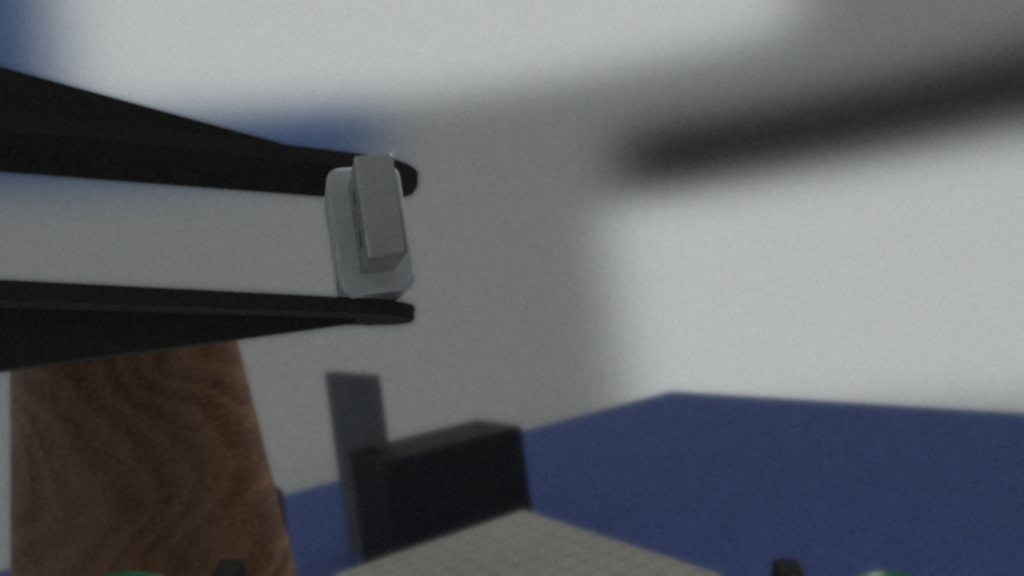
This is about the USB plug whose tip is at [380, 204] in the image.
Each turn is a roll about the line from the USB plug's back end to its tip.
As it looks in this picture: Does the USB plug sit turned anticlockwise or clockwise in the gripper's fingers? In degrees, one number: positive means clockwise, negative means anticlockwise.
-10.0
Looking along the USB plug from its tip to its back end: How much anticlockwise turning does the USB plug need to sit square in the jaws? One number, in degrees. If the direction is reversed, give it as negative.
-10.0
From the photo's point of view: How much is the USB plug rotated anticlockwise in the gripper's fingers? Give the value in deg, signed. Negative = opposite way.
10.0
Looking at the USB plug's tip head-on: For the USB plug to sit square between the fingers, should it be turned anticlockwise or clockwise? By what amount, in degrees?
Clockwise, 10.0°
